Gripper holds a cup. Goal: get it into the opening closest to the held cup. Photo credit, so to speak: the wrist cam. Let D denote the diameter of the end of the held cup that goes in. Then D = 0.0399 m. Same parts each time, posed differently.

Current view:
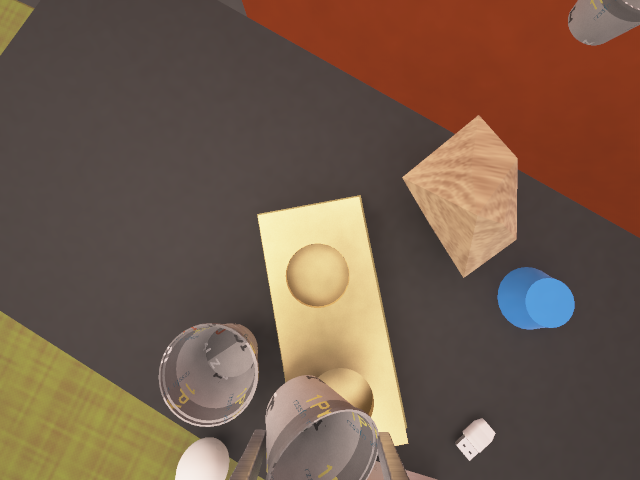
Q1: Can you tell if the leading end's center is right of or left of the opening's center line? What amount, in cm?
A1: Left, 2.7 cm
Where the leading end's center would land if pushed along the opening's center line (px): (299, 396)
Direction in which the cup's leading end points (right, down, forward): [-0.43, -0.16, 0.89]

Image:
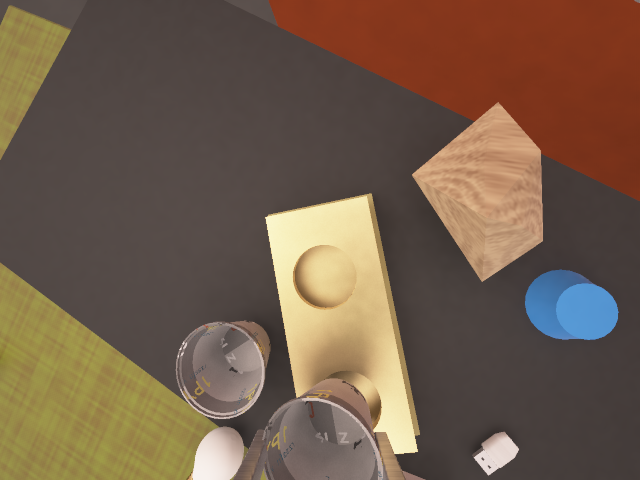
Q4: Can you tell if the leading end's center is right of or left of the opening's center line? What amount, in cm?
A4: Left, 0.6 cm
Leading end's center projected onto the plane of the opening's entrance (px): (338, 403)
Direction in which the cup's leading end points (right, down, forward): [0.27, 0.04, 0.96]

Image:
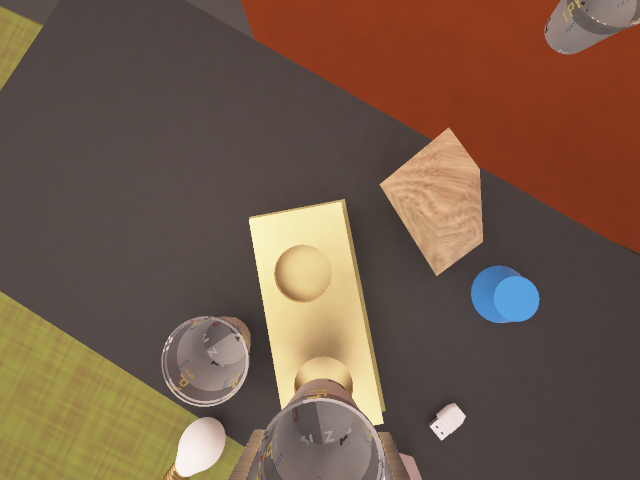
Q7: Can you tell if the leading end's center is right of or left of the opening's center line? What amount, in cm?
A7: 0.0 cm
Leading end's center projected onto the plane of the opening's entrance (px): (323, 386)
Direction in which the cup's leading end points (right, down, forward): [0.02, 0.05, 1.00]

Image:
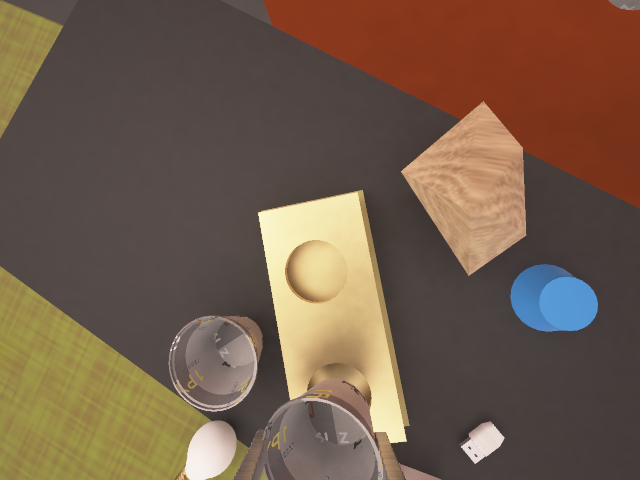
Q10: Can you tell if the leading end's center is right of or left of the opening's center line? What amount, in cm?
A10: 0.0 cm
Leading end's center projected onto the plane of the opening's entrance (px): (338, 400)
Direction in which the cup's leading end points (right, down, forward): [0.27, 0.04, 0.96]

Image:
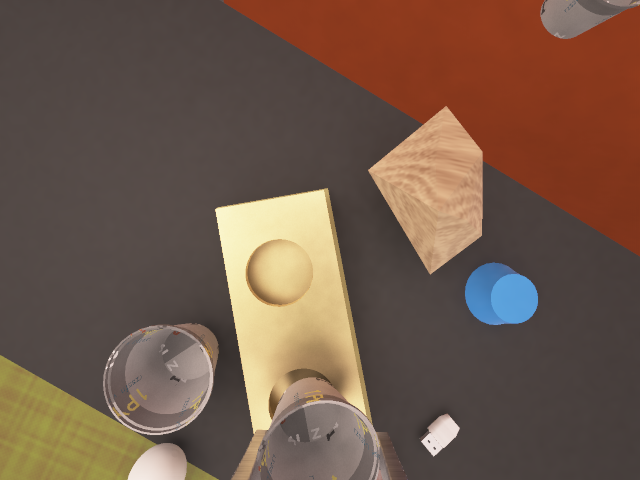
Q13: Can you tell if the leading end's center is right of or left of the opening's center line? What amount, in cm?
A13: Right, 0.4 cm
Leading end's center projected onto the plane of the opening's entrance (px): (309, 407)
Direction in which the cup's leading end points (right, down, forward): [-0.17, 0.01, 0.98]

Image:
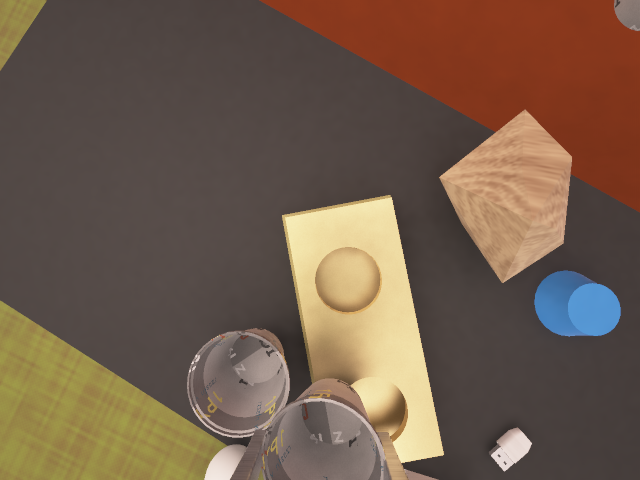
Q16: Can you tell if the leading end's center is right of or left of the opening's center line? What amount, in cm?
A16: Left, 2.5 cm
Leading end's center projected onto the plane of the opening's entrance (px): (331, 408)
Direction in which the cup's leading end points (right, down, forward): [0.15, 0.05, 0.99]

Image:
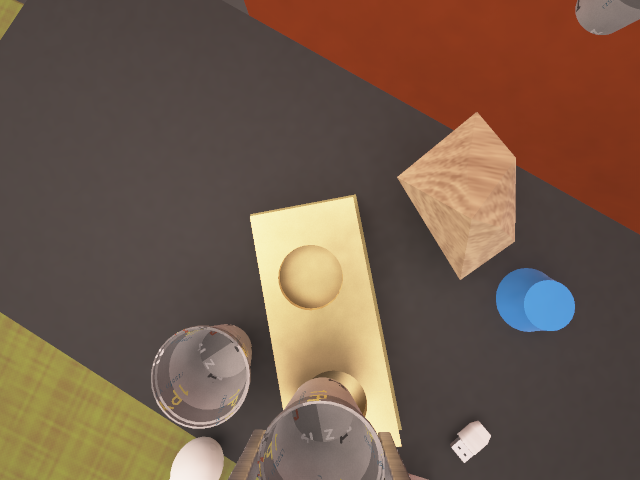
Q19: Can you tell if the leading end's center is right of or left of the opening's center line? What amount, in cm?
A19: Left, 0.7 cm
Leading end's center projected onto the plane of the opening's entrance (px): (323, 402)
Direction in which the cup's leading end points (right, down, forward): [0.02, 0.02, 1.00]
